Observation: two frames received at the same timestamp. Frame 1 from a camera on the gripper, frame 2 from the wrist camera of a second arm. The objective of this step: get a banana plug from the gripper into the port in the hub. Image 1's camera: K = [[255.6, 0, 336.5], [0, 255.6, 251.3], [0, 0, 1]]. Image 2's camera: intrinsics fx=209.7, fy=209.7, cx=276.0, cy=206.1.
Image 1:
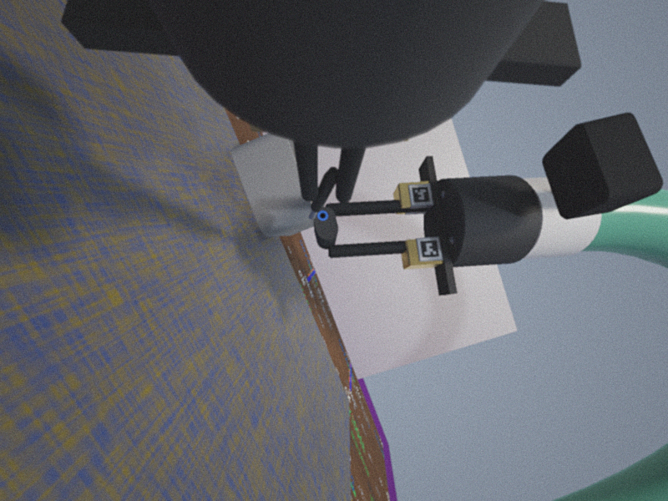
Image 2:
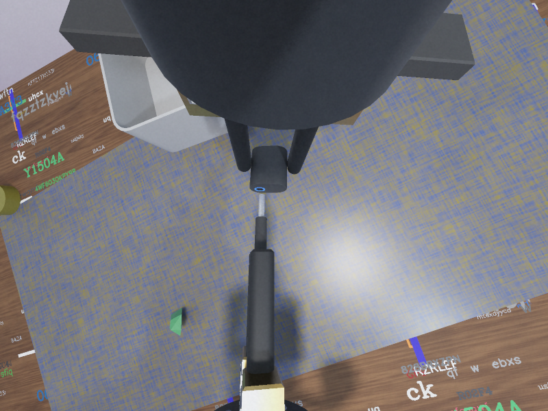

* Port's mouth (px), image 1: (322, 215)
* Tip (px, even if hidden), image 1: (311, 217)
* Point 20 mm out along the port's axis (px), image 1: (323, 203)
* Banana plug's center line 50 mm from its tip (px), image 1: (328, 181)
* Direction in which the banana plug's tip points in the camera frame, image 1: [-0.26, 0.23, 0.94]
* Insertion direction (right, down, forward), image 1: [-0.07, 0.25, 0.97]
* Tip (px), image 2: (261, 194)
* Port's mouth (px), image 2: (259, 189)
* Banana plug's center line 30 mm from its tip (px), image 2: (260, 236)
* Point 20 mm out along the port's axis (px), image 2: (258, 219)
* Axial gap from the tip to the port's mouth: 0.8 mm
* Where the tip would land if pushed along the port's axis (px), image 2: (262, 193)
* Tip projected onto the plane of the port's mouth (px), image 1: (311, 217)

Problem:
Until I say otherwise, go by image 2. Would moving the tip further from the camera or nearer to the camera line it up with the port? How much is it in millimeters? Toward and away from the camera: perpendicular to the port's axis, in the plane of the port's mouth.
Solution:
Nearer, 7.8 mm

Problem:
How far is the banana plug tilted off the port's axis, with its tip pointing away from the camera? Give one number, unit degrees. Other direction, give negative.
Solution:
11.3

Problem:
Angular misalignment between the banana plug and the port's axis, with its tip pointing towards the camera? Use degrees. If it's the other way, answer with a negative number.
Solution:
-11.3

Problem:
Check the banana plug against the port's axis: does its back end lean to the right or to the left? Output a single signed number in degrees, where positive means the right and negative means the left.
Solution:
1.1

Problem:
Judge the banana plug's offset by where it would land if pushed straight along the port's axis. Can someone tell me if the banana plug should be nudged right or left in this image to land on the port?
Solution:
It should be nudged left.

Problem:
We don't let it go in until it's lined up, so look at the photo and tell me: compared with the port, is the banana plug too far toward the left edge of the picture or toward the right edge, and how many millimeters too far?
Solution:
Toward the right edge, 1.6 mm

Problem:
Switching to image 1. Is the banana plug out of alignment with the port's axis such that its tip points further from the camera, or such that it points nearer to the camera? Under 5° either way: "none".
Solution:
none
